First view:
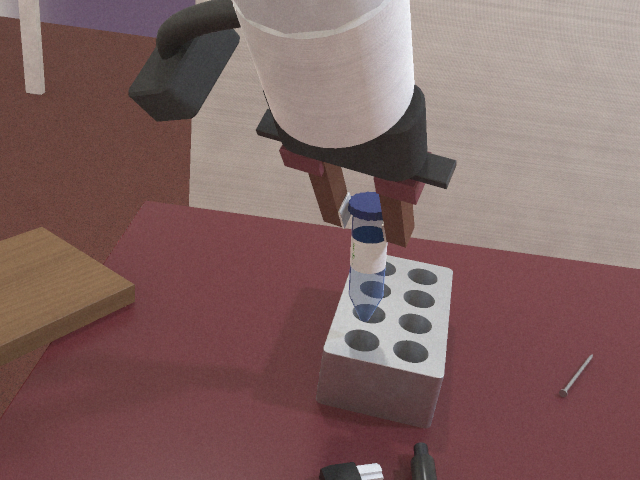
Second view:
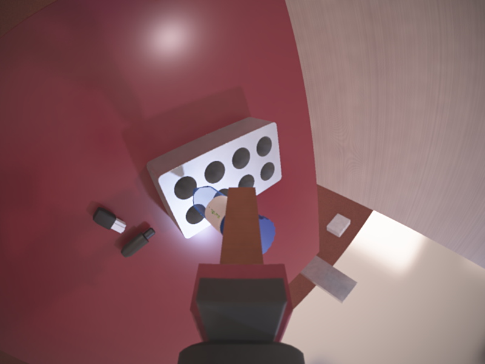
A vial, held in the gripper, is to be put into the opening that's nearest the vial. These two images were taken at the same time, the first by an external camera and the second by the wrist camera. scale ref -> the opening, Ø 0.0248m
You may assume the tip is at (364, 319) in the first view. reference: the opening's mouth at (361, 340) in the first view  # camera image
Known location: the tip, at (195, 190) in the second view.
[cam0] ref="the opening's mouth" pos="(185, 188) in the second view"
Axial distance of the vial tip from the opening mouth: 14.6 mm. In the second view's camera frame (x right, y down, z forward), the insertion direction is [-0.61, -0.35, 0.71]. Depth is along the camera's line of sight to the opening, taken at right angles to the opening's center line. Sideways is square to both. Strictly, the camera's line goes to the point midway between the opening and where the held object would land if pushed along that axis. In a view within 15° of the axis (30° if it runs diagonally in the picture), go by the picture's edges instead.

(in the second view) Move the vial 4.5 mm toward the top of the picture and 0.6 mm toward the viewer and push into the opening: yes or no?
No. That move goes the wrong way. Swing the vial's tail end 6° away from the viewer, pivoting on its tip. Shift the vial 4.5 mm toward the bottom of the picture and 0.6 mm toward the viewer. Then guide it straight in.

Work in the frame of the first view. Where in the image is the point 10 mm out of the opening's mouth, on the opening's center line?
(364, 328)

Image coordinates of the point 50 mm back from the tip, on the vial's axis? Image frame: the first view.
(368, 257)

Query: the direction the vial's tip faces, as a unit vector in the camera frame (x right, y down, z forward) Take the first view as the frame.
[-0.02, 0.87, 0.50]

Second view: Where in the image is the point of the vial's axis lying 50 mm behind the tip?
(222, 213)

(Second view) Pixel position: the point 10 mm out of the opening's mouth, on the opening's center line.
(190, 192)

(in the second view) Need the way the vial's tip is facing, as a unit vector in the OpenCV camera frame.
[-0.56, -0.29, 0.77]

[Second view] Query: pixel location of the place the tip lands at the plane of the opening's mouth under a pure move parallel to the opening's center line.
(189, 185)

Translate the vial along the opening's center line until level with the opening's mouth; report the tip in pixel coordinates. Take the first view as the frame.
(361, 336)
